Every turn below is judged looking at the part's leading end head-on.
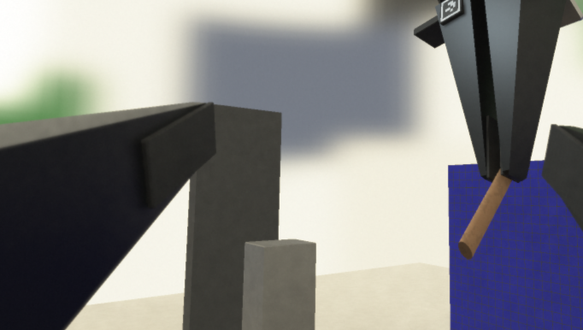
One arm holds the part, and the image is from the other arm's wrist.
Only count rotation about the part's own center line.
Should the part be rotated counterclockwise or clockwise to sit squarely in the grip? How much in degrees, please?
15 deg counterclockwise
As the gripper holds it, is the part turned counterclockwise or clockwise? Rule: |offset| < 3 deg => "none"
Clockwise
